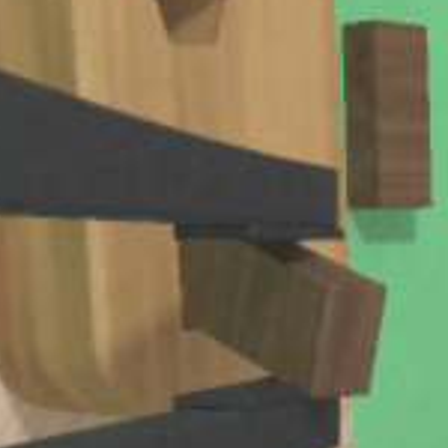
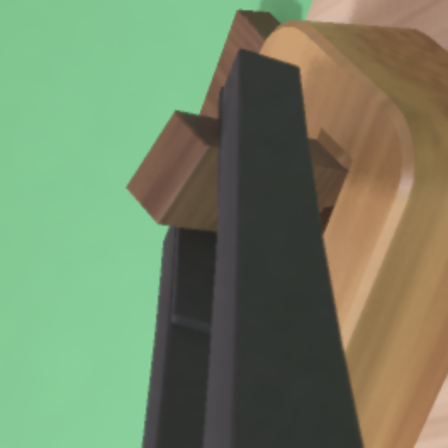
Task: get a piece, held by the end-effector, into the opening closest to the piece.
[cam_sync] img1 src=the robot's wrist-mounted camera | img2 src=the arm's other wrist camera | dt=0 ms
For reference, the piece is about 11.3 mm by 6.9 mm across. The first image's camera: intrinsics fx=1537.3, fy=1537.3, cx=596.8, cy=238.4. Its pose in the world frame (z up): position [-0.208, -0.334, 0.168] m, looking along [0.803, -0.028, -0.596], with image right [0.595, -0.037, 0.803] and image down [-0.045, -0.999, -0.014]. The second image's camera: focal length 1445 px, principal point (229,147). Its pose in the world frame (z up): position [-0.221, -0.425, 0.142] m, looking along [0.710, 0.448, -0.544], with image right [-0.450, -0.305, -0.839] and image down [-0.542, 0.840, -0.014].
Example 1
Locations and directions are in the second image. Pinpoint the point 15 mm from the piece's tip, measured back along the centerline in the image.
(236,178)
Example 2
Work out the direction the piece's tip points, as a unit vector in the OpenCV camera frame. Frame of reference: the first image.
[-0.65, -0.25, 0.72]
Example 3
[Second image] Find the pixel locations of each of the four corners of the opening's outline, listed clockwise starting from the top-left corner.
(321,127), (353,159), (321,240), (291,206)
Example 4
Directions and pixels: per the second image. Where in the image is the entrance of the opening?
(321,184)
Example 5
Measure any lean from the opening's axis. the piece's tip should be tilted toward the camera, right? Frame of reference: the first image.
yes
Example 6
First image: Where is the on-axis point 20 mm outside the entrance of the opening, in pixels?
(333,272)
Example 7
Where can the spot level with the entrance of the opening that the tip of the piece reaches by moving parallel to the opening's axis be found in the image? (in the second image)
(322,190)
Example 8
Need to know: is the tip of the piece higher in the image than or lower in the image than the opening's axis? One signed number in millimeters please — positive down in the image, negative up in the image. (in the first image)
-0.4
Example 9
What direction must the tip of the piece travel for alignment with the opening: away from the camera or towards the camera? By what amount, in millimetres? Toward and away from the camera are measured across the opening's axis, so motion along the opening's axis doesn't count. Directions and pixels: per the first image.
Away, 0.8 mm
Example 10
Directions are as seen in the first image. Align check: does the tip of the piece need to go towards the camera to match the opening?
No
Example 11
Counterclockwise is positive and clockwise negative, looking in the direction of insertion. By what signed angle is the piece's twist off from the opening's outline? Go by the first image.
-4.2°
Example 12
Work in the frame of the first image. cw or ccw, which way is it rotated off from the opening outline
cw
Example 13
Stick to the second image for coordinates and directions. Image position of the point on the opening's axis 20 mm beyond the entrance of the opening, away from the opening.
(189,183)
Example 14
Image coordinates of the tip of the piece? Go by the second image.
(309,190)
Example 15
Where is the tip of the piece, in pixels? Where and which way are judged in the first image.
(214,268)
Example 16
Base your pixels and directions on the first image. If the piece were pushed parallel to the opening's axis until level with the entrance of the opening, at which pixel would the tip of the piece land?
(202,268)
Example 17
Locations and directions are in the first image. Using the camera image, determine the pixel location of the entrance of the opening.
(207,272)
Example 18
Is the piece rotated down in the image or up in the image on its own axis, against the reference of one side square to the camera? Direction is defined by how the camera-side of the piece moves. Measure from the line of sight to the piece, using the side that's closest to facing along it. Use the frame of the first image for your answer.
Down
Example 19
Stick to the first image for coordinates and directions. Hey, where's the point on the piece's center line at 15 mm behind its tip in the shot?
(283,305)
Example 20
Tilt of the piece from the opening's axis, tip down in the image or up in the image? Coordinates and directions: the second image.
Down
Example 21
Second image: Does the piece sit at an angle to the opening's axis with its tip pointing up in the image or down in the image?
Down
